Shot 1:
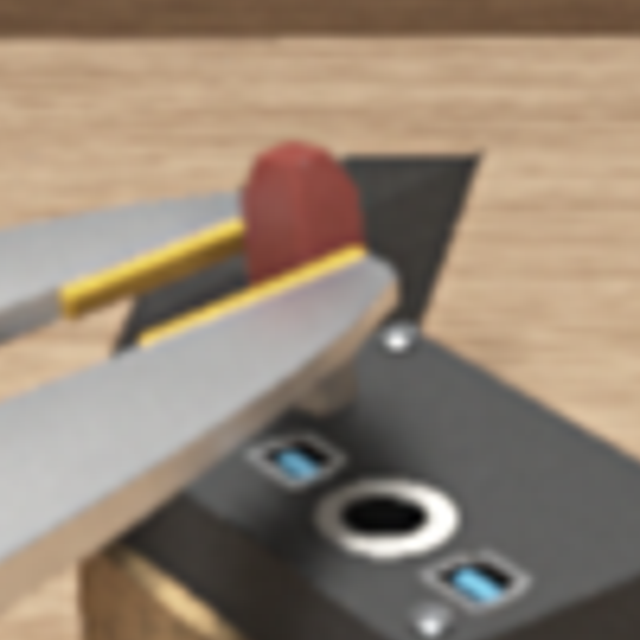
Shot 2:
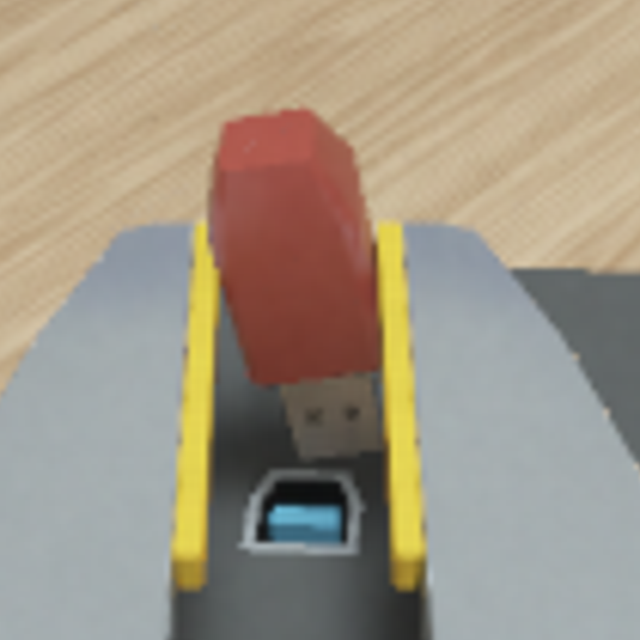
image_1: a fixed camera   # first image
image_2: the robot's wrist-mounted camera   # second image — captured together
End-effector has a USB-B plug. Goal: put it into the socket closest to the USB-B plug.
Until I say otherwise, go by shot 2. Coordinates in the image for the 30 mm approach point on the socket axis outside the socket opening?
(283, 281)
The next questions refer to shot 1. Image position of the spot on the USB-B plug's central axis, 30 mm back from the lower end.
(296, 189)
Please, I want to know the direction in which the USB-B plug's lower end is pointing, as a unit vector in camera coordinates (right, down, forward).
[0.17, 0.93, 0.32]
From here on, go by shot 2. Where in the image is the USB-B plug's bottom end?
(343, 426)
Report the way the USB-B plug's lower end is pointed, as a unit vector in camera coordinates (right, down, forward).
[0.19, 0.76, 0.62]
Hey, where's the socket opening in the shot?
(304, 510)
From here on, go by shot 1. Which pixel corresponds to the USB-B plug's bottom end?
(324, 399)
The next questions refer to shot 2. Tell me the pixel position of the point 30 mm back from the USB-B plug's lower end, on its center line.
(279, 186)
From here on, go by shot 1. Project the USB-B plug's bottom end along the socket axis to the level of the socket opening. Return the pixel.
(325, 468)
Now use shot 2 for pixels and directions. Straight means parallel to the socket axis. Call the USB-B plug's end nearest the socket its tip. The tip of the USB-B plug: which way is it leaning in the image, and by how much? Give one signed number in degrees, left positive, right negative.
-8°
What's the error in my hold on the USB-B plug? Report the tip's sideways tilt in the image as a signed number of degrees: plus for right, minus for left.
8°
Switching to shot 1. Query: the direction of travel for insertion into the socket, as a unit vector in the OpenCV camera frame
[0.08, 0.91, 0.42]
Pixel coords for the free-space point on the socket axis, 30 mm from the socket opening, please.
(293, 260)
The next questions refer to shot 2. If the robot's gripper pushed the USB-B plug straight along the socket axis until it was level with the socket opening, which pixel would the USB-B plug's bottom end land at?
(348, 501)
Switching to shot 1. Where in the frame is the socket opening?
(298, 459)
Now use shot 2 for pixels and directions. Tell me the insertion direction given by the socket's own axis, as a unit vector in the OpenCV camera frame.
[0.06, 0.78, 0.62]
